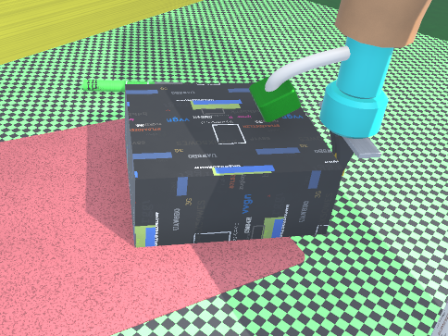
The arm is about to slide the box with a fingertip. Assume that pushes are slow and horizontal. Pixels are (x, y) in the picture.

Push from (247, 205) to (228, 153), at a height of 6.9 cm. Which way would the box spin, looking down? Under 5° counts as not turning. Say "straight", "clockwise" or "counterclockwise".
straight
